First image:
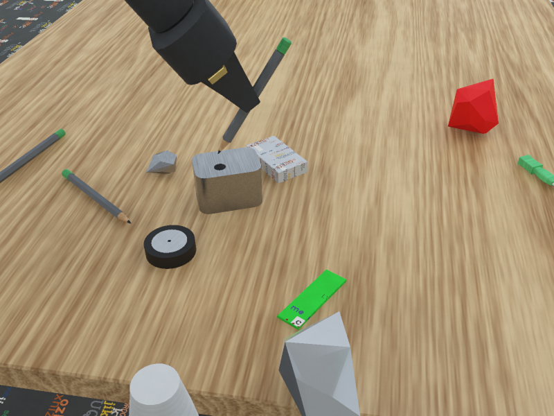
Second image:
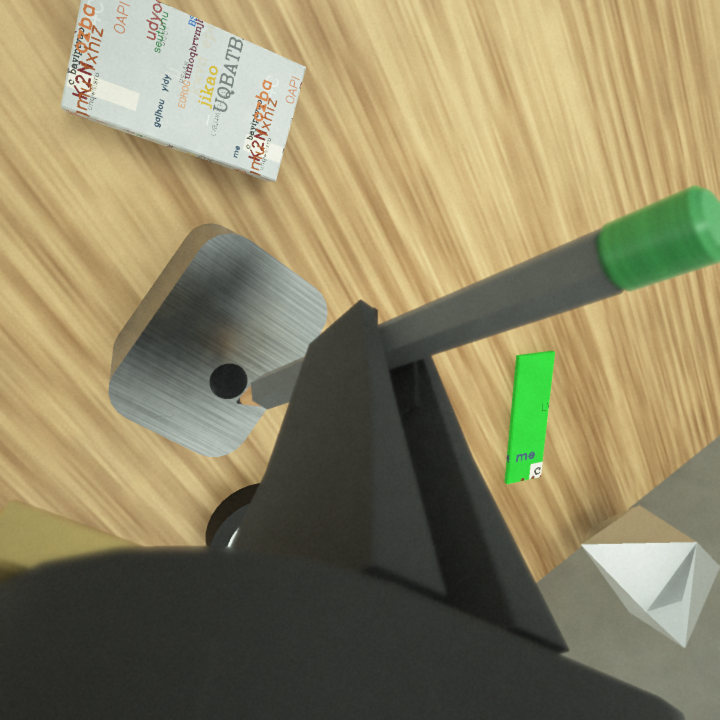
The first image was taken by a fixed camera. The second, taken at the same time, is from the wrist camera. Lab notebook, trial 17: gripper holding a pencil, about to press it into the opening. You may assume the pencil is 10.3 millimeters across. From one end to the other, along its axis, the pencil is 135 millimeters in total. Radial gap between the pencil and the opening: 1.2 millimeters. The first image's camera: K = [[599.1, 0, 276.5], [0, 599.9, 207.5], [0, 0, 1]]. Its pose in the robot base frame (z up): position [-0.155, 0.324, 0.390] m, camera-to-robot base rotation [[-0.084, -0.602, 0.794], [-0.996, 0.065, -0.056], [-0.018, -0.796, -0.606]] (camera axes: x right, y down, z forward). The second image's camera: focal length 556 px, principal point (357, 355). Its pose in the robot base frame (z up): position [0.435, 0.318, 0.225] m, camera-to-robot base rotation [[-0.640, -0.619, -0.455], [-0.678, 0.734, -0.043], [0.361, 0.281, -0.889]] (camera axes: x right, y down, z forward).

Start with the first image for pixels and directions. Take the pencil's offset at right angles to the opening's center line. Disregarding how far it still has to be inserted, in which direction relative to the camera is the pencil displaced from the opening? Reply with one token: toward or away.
toward

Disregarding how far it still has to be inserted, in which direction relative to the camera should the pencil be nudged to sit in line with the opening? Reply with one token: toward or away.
away

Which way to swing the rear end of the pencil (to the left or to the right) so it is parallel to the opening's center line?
Left

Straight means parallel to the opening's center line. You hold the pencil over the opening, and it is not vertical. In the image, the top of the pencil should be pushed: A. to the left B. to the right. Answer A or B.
A

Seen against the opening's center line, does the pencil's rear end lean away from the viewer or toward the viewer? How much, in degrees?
Away, 5 deg

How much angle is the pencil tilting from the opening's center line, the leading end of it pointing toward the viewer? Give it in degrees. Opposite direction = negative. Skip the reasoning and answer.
5

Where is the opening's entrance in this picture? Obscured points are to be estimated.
(219, 167)

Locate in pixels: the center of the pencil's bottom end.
(218, 153)

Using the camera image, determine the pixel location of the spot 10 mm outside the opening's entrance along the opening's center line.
(219, 158)

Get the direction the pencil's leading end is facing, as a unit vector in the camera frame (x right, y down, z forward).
[-0.52, 0.76, 0.39]

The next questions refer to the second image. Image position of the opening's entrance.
(228, 381)

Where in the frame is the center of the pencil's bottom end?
(237, 402)

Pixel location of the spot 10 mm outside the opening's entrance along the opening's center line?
(233, 391)

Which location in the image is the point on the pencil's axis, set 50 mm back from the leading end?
(329, 367)

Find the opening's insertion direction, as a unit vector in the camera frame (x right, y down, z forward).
[-0.36, -0.28, 0.89]

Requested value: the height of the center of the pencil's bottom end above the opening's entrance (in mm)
16.9 mm

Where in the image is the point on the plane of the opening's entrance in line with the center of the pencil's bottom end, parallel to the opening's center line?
(229, 384)

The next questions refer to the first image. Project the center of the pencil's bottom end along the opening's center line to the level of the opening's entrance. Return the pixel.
(219, 167)

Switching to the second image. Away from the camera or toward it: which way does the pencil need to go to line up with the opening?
toward

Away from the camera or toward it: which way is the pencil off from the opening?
away
